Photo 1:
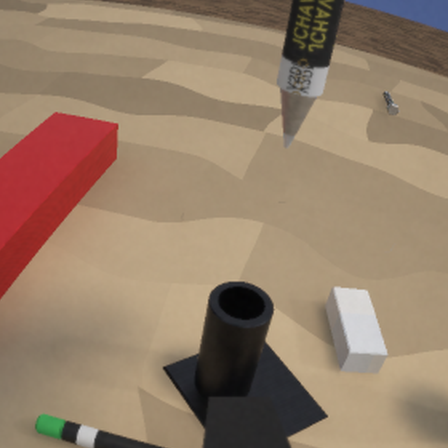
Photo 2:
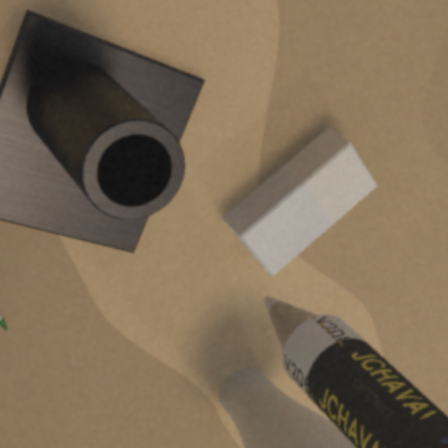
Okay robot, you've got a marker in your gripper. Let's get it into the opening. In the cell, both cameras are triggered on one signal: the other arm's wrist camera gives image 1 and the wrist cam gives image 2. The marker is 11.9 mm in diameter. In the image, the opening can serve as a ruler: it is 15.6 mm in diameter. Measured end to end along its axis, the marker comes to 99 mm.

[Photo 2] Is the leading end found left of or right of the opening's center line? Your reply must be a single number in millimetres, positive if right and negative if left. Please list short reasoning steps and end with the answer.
Leading end at (267, 299), opening at (135, 171)
Gap along the axis ≈ 56.5 mm
Pushed straight in, it lands at (148, 175)
Its miss has a component of 12.7 px right
Scale that way ≈ 4.87 px/mm
Offset = 12.7 / 4.87 = 2.6 mm
=> 2.6
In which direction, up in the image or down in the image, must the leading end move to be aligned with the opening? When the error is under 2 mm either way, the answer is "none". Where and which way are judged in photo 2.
none
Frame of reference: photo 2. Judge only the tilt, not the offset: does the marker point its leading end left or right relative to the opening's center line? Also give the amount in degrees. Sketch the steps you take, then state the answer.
Leading end at (267, 299)
30 mm back along its center line: (358, 389)
If it were straight, that would be at (356, 392)
The difference has a component of 2.2 px right
At about 6.44 px/mm, that's 2.2 / 6.44 = 0.3 mm
Its back end leans asin(0.3 / 30) = 1° that way, so its leading end points left
=> Left, 1 deg
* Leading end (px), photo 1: (286, 147)
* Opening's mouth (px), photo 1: (241, 302)
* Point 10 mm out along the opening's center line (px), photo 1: (247, 279)
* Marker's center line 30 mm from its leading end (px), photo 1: (309, 41)
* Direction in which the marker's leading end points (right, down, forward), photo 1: [-0.11, 0.68, 0.73]
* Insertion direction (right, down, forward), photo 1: [-0.12, 0.66, 0.74]
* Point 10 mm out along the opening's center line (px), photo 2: (152, 189)
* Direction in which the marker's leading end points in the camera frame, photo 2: [-0.54, -0.46, 0.71]
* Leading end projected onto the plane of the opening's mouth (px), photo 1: (249, 300)
